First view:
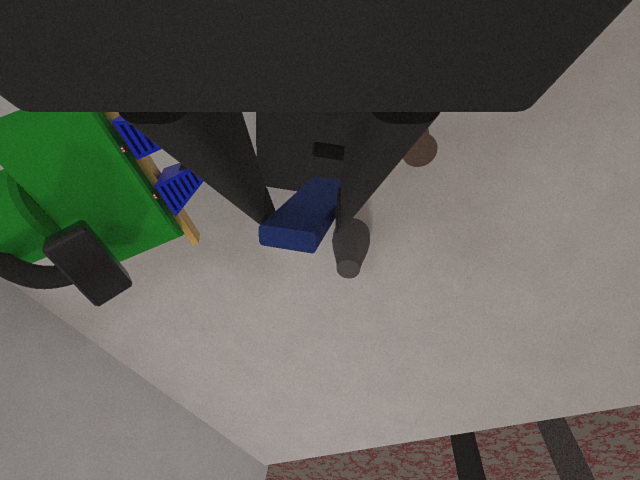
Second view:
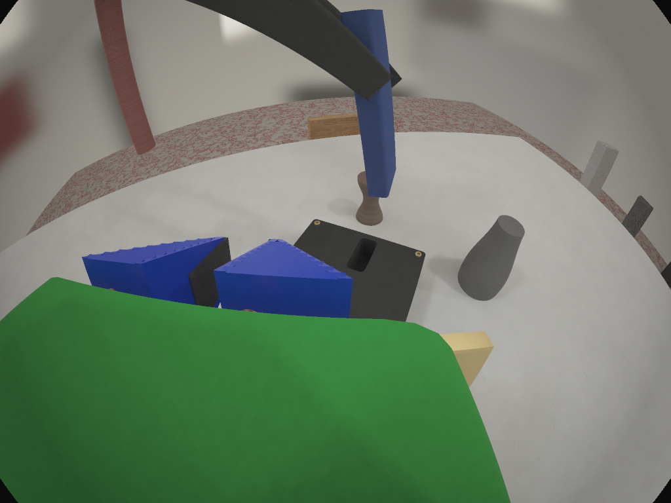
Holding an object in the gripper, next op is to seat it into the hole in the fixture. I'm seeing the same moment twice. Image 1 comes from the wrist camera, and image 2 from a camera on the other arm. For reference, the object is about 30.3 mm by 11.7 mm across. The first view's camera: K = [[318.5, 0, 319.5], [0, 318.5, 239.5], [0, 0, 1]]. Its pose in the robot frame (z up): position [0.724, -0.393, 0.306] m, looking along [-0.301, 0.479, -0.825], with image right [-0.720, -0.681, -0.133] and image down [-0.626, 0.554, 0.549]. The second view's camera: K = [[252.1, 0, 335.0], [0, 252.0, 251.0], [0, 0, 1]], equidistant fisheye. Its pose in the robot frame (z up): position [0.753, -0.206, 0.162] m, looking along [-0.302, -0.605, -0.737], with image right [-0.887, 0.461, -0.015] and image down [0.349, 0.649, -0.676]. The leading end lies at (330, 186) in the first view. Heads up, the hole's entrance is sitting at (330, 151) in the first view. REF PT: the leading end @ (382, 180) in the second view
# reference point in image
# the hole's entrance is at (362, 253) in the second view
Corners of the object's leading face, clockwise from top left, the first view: (311, 176), (351, 180), (350, 196), (311, 191)
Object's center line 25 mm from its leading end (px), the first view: (322, 196)
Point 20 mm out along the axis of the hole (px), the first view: (327, 159)
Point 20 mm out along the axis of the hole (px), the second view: (364, 234)
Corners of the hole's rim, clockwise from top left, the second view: (361, 237), (378, 242), (363, 273), (345, 266)
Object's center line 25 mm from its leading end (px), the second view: (380, 143)
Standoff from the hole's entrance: 59.2 mm
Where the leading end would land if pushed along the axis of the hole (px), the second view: (374, 249)
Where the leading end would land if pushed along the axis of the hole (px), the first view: (337, 159)
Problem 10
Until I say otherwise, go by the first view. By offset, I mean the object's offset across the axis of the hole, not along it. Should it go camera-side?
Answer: Yes.
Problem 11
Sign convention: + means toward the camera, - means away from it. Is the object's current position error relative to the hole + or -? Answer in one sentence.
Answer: The error is -.
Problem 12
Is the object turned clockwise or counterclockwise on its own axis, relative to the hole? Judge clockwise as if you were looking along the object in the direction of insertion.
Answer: Counterclockwise
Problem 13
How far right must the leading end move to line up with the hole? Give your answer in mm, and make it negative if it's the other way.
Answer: -8.5
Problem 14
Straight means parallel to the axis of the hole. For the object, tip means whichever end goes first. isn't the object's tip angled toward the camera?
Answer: no
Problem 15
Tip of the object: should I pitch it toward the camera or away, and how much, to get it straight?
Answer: Toward, 5°
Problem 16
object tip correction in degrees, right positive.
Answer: -9
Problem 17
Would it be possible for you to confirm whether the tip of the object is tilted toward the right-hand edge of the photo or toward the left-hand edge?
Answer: It is tilted toward the right-hand edge.
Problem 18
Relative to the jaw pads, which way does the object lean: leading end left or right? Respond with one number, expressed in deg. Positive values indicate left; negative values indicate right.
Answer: -15
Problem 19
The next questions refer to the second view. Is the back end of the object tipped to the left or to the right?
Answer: left
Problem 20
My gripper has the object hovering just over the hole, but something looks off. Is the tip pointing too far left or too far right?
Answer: Too far right.
